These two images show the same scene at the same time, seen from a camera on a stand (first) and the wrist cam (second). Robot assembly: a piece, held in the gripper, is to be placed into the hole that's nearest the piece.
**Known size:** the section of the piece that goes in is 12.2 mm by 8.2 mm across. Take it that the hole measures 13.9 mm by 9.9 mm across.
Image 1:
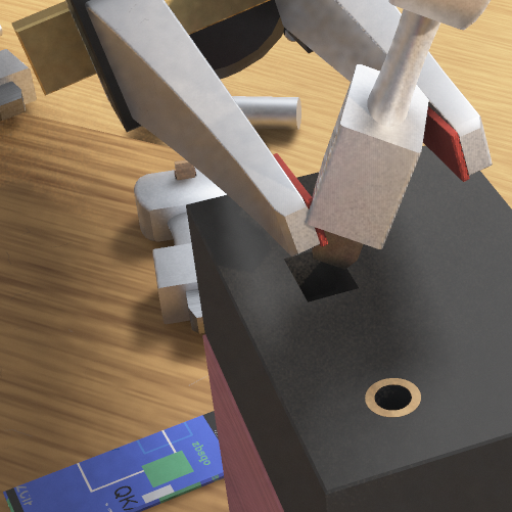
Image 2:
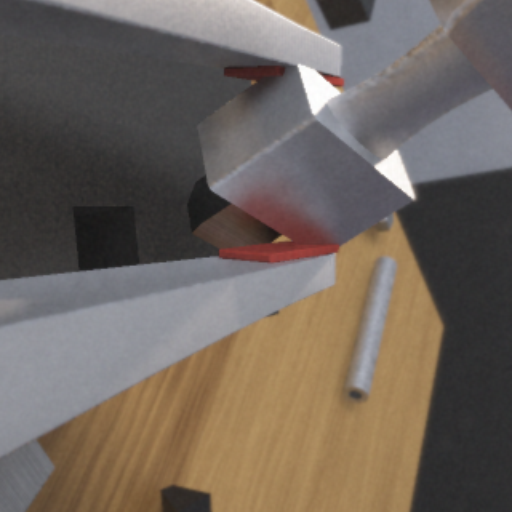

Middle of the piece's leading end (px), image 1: (332, 252)
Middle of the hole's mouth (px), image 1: (320, 273)
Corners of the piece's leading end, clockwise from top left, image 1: (319, 235), (350, 246), (345, 269), (313, 258)
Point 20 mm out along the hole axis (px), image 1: (314, 184)
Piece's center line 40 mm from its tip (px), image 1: (409, 48)
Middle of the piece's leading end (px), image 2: (208, 229)
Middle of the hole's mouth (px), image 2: (108, 238)
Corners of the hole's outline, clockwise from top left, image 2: (72, 206), (133, 206), (140, 268), (79, 275)
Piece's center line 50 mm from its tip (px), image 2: (473, 53)
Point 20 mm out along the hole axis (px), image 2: (222, 220)
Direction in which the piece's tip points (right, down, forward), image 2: [-0.82, 0.53, 0.23]
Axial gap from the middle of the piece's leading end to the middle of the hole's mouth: 11.6 mm
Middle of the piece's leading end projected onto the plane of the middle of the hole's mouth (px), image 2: (146, 239)
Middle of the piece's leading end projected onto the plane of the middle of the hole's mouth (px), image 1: (335, 303)

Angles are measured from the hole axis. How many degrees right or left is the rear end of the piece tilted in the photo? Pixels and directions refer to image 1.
21° right.

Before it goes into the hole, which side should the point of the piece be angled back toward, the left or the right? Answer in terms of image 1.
It should be angled back toward the right.

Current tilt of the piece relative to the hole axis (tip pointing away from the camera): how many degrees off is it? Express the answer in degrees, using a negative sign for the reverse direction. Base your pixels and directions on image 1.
-6

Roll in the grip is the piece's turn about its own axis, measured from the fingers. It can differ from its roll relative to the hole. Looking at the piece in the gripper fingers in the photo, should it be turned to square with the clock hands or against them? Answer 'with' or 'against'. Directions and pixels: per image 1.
against

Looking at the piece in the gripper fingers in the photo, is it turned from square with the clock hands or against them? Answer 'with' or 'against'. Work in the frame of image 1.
with

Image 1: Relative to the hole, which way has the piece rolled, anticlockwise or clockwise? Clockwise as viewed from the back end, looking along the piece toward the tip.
Clockwise

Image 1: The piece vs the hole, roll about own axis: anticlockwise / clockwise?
Clockwise

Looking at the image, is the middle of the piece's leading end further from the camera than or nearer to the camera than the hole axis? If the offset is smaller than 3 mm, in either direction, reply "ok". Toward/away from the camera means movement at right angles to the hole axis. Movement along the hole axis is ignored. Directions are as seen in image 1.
Nearer

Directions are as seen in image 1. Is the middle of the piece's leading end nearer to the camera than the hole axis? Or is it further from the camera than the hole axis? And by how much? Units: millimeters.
Nearer, 9.0 mm

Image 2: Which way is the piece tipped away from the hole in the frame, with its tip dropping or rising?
dropping

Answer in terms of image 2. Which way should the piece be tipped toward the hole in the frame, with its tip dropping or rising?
rising

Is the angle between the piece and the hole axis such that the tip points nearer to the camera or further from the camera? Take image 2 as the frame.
Nearer
